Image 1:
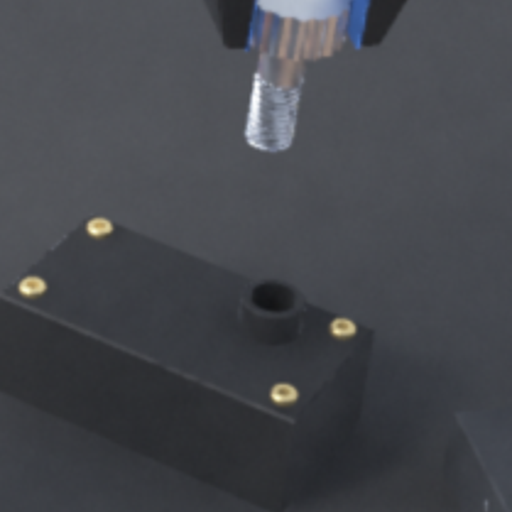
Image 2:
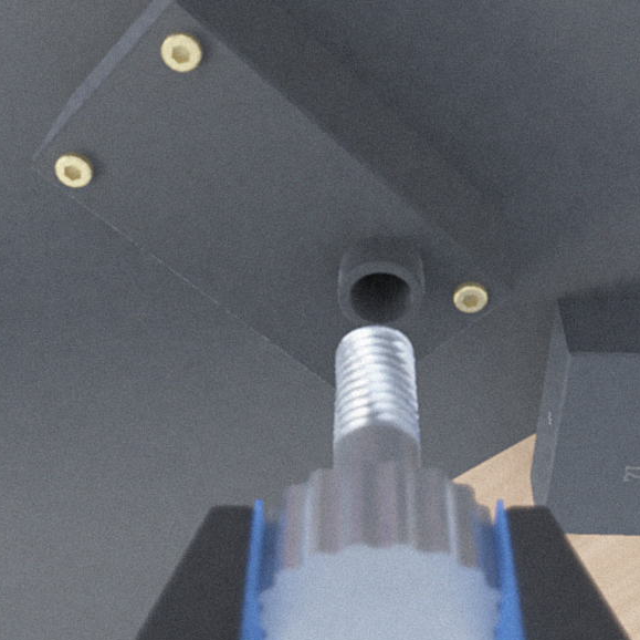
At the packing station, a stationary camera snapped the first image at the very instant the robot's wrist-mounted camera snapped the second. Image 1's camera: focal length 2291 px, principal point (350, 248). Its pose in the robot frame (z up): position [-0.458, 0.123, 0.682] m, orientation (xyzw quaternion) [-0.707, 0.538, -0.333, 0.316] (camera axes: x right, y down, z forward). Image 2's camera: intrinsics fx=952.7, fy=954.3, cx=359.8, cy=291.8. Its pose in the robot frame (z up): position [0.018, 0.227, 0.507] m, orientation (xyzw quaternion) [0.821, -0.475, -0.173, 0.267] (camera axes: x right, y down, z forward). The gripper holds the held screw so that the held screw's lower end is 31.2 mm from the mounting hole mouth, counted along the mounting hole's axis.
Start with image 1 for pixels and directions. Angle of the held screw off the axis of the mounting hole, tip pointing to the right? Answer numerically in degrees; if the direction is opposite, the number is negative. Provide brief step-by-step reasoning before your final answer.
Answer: Tip at (268, 139)
30 mm back along its center line: (290, 20)
If it were straight, that would be at (284, 17)
The difference has a component of 6.1 px to the right
At about 4.86 px/mm, that's 6.1 / 4.86 = 1.3 mm
Its back end leans asin(1.3 / 30) = 2° that way, so its tip points to the left
Final answer: -2
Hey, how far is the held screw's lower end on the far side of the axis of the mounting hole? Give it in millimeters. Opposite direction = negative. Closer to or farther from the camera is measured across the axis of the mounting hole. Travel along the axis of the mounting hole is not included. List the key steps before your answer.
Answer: Image 1: tip at (268, 139), mounting hole at (273, 297)
Image 2: tip at (375, 352), mounting hole at (380, 298)
Let g be the gap along the axis, d the offset away from image 1's camera, and s the offset to the right in image 1
s ≈ -5.8 mm
In image 1 it looks 33.3 mm out along the axis: 0.8 g + 0.6 d = 33.3
In image 2 it looks 6.9 mm out along the axis: 0.61 g - 0.75 d + 0.27 s = 6.9
Solving: g = 31.1 mm, d = 14.0 mm
Final answer: 14.0
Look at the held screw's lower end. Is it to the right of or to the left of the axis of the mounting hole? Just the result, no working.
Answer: Left
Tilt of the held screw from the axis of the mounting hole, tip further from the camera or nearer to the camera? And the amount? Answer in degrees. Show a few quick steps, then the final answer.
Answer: Tip at (268, 139)
30 mm back along its center line: (290, 20)
If it were straight, that would be at (284, 17)
The difference has a component of 1.6 px nearer to the camera
At about 2.43 px/mm, that's 1.6 / 2.43 = 0.7 mm
Its back end leans asin(0.7 / 30) = 1° that way, so its tip points further from the camera
Final answer: 1 degree further
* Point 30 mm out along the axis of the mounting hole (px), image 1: (289, 183)
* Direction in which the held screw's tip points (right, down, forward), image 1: [-0.17, 0.79, 0.59]
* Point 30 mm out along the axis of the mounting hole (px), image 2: (377, 431)
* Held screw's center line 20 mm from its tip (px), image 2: (377, 476)
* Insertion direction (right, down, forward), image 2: [0.03, -0.60, 0.80]
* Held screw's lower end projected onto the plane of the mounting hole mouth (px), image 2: (379, 219)
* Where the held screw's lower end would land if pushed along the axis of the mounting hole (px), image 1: (252, 256)
